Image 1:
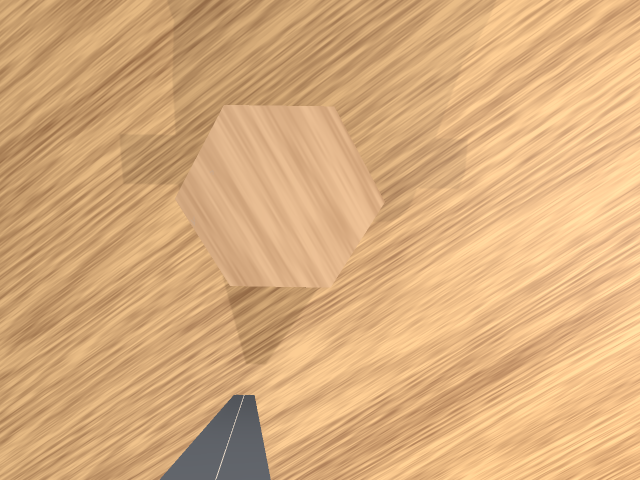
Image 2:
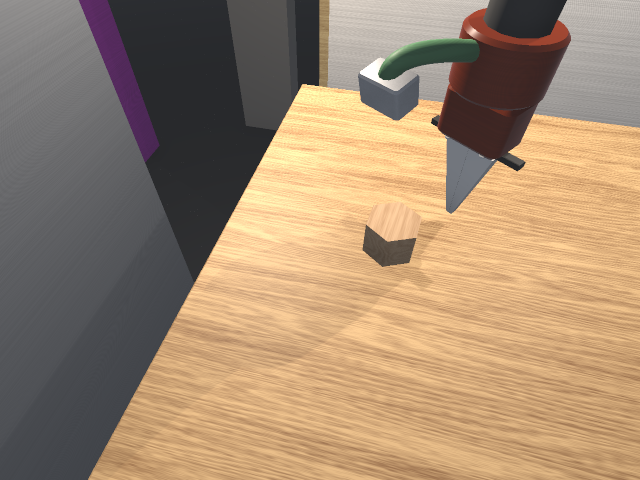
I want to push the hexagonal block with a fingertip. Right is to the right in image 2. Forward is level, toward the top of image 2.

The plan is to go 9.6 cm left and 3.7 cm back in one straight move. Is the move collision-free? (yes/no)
no
